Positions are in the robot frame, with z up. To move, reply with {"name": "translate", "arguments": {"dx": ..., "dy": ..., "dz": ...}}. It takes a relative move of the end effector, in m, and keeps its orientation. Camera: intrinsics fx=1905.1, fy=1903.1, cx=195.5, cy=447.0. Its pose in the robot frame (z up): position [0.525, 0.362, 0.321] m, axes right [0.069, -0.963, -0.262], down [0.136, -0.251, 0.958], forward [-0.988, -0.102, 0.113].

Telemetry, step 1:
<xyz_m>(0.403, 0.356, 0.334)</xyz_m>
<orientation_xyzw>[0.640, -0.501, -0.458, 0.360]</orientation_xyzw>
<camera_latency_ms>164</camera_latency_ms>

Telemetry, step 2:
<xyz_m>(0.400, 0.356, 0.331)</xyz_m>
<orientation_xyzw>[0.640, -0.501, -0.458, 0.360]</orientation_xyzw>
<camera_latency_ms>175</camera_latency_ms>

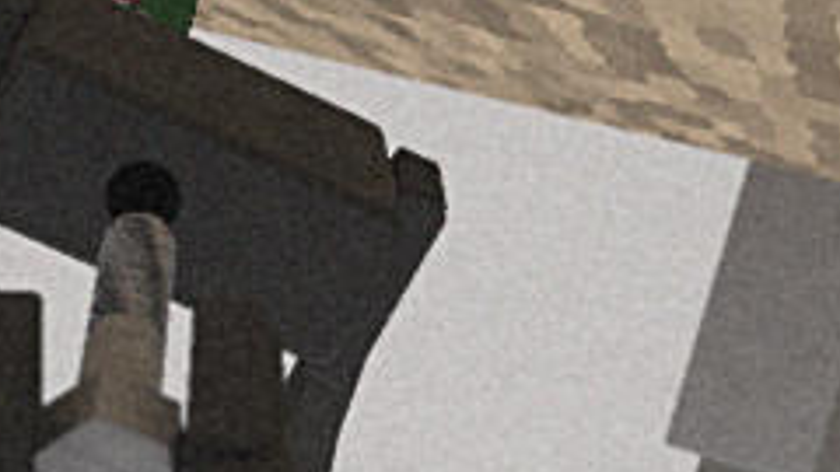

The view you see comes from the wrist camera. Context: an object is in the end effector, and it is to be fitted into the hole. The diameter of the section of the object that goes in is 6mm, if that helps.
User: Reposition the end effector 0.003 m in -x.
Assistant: {"name": "translate", "arguments": {"dx": -0.003, "dy": 0.000, "dz": 0.000}}
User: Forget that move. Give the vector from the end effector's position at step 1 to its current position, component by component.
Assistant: (-0.003, 0.000, -0.003)
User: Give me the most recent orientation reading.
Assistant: [0.640, -0.501, -0.458, 0.360]
